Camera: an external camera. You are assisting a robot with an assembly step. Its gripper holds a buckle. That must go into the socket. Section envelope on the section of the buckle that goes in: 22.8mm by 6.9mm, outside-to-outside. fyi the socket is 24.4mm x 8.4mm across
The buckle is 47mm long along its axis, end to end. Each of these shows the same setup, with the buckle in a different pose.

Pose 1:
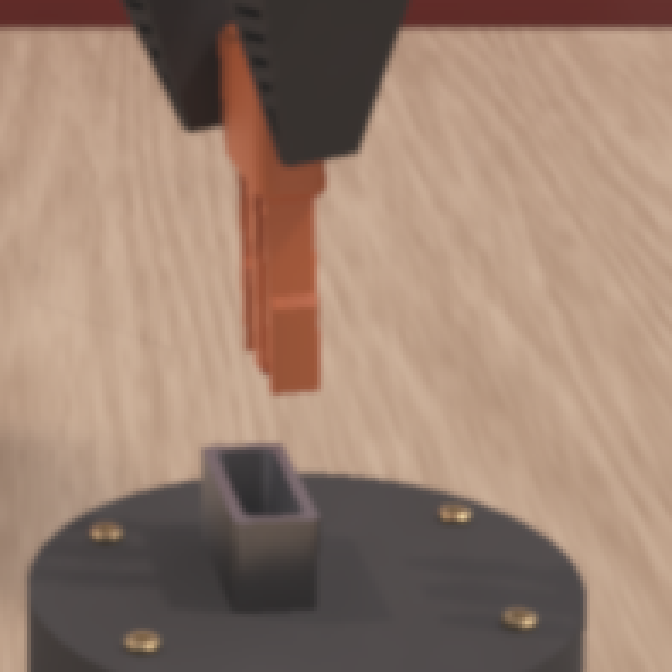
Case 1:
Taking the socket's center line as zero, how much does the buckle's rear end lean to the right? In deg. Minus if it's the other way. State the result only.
-3
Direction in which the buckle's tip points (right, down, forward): [0.04, 0.98, 0.19]
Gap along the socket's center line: 17 mm

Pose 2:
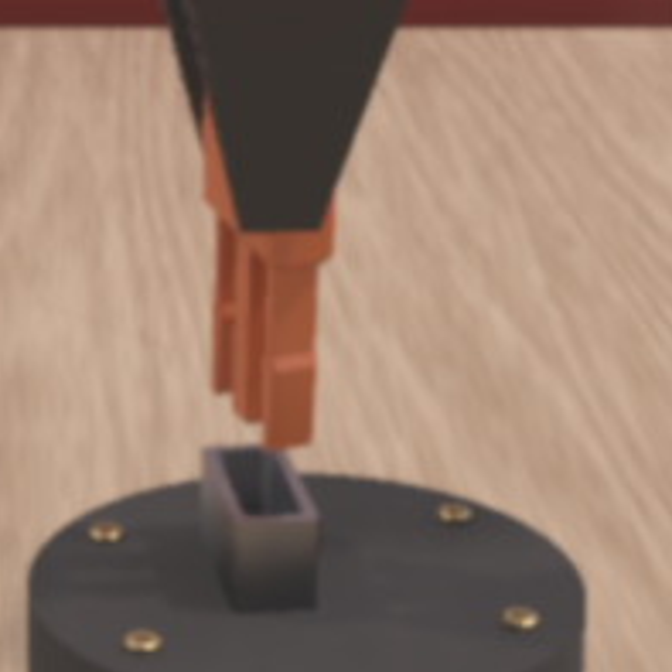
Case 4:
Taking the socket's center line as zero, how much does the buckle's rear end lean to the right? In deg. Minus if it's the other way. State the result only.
1
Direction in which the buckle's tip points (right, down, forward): [-0.02, 0.96, 0.30]
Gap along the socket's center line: 10 mm

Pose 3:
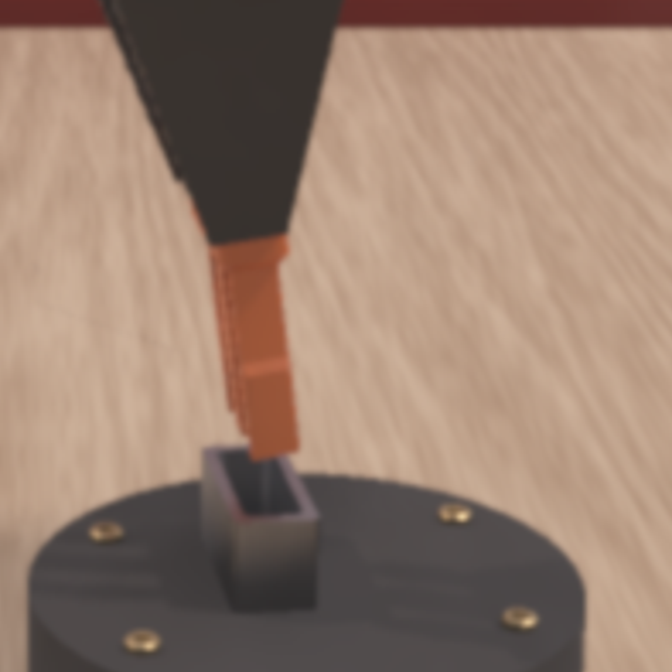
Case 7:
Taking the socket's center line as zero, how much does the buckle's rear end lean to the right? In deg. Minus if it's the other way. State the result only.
-8
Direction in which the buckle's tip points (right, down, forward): [0.12, 0.97, 0.22]
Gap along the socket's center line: 9 mm

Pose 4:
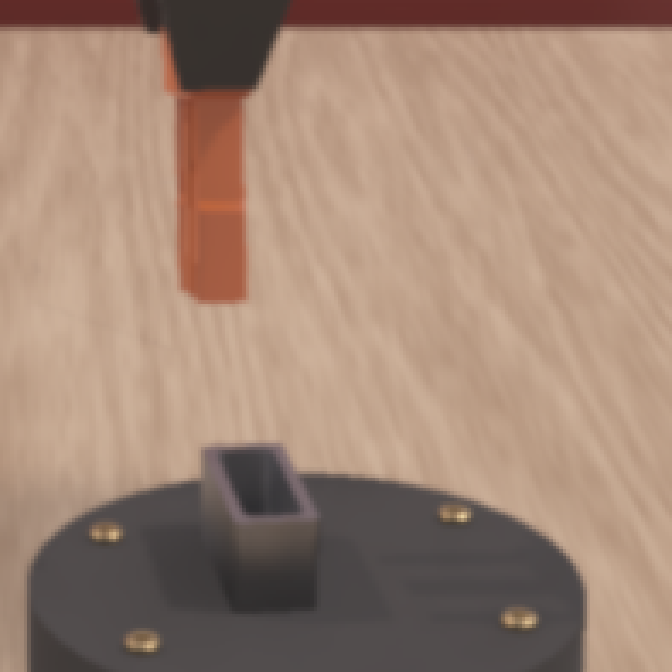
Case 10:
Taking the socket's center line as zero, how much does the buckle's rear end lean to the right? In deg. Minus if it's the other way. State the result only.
-2
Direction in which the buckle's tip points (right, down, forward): [0.02, 1.00, -0.04]
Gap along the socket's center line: 26 mm

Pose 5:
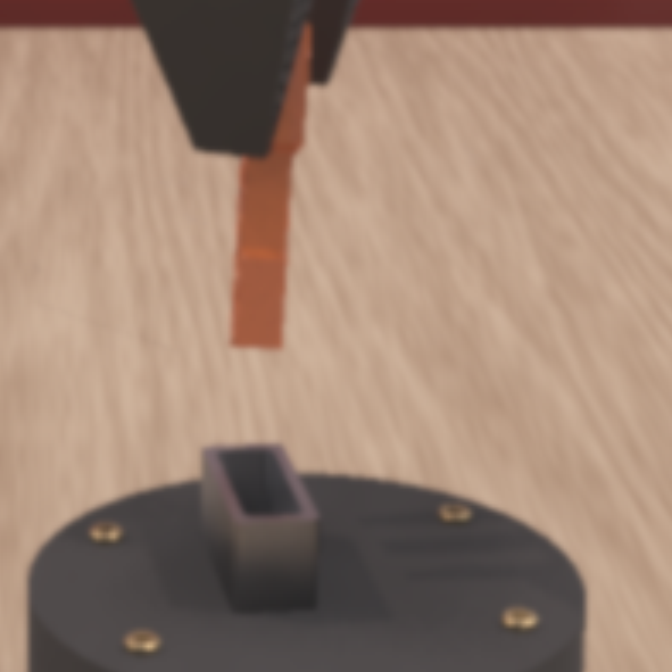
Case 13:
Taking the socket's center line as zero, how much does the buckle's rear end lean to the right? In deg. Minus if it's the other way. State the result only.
2
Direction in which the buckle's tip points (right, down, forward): [-0.06, 0.99, -0.15]
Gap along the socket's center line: 15 mm

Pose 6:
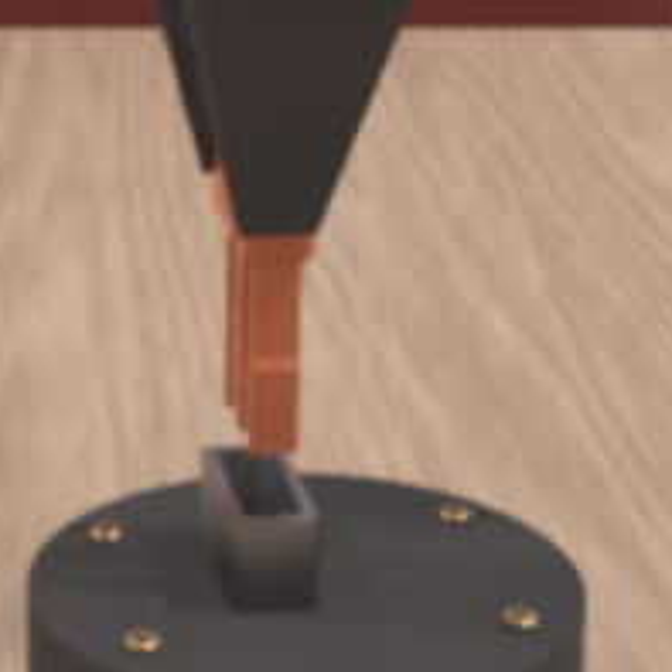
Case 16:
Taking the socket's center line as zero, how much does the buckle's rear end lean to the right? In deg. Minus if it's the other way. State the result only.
0
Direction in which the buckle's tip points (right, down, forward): [-0.01, 0.98, 0.20]
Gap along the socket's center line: 8 mm
